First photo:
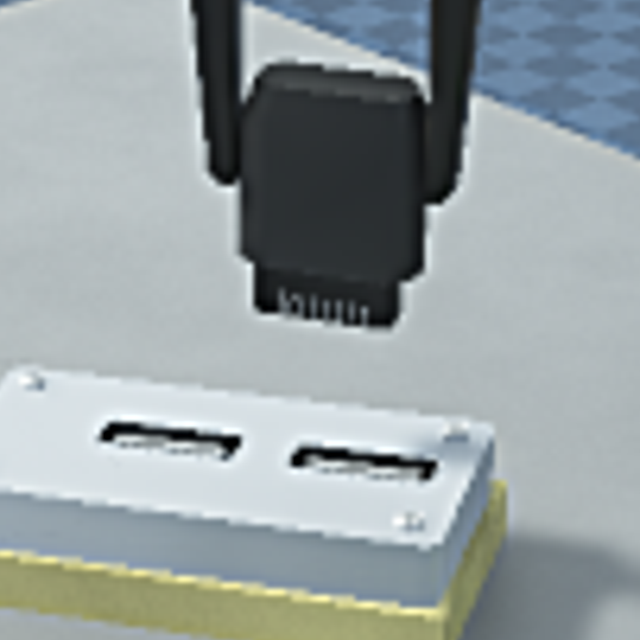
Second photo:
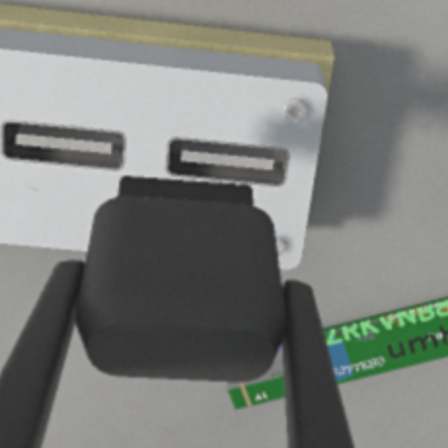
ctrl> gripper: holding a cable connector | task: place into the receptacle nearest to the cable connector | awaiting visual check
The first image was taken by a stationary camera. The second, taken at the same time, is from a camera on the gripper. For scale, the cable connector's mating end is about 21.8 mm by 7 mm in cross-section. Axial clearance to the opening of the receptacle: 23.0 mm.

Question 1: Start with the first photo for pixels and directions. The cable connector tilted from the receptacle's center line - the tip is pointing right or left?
left
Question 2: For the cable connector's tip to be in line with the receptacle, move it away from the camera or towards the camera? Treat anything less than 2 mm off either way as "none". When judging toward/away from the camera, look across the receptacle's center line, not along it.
towards
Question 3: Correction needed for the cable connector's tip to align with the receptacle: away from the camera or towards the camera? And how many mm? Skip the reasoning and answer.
towards, 5.8 mm
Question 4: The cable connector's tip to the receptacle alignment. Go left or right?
right
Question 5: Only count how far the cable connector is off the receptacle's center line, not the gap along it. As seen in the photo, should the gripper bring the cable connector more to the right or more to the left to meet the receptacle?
It should bring it more to the right.
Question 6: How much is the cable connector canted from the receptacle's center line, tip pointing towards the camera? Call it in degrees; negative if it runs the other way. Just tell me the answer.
-3
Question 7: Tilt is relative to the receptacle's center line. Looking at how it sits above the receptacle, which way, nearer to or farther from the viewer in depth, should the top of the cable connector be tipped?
Away from the viewer
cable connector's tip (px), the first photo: (326, 311)
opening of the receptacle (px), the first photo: (363, 463)
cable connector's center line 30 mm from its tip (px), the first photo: (335, 132)
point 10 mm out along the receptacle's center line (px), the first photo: (364, 405)
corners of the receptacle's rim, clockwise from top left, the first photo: (298, 443), (440, 461), (429, 483), (286, 465)
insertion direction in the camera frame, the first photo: [0.08, 0.87, 0.49]
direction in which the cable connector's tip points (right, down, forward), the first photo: [0.06, 0.84, 0.54]
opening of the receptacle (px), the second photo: (227, 162)
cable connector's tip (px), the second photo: (185, 197)
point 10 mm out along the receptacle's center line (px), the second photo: (226, 187)
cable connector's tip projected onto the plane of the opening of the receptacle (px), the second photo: (192, 138)
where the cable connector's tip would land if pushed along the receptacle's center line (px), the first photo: (325, 445)
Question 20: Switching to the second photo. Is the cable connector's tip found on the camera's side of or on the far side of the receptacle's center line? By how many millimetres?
camera's side, 4.4 mm
